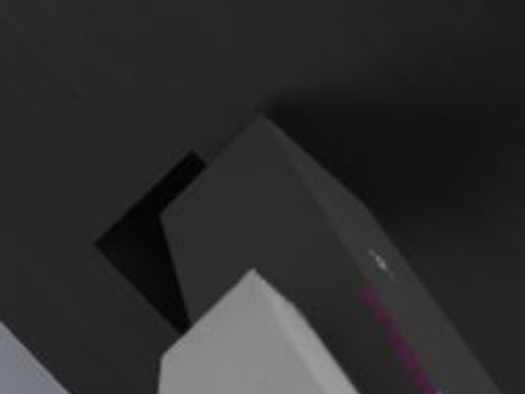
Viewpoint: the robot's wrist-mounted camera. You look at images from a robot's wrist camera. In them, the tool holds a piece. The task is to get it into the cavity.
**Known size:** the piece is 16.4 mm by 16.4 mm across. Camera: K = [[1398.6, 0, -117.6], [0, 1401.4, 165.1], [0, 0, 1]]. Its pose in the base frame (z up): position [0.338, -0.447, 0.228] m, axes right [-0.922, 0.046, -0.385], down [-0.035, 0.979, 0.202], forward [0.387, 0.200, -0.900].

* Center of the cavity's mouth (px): (192, 250)
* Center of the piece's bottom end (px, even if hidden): (260, 207)
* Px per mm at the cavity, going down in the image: 7.9
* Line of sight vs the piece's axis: 21°
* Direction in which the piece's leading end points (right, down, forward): [0.10, -0.29, 0.95]
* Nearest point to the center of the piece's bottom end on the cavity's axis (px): (185, 259)
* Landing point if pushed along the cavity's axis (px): (265, 198)
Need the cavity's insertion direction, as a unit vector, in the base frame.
[0.00, 0.00, -1.00]
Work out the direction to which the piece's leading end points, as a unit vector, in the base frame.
[0.29, -0.09, -0.95]
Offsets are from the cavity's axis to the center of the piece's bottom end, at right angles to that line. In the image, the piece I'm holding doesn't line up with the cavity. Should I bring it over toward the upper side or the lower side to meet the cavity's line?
lower
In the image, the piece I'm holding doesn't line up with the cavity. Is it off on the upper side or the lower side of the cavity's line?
upper
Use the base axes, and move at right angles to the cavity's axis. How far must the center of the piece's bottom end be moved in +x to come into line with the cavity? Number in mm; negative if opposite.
8.7
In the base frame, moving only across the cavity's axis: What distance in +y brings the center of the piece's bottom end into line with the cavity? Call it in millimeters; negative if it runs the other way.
6.8
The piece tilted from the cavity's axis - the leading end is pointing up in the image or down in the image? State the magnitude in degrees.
Up, 4°
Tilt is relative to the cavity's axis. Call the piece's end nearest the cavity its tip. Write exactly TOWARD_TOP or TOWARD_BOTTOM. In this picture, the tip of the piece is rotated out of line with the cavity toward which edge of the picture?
TOWARD_TOP
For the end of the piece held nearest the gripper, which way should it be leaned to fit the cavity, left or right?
left
